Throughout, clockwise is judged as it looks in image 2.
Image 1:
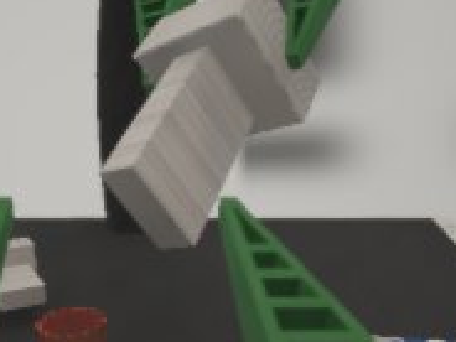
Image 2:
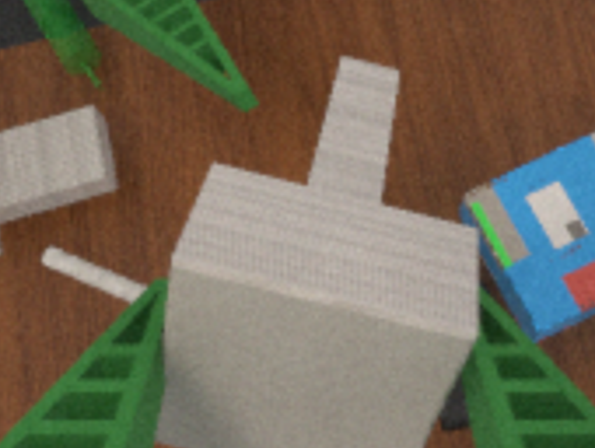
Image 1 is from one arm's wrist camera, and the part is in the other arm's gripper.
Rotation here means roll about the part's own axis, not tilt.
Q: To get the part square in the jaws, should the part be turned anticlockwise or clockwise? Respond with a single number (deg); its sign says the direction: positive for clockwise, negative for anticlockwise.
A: -11
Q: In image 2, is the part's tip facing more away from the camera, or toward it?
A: Away
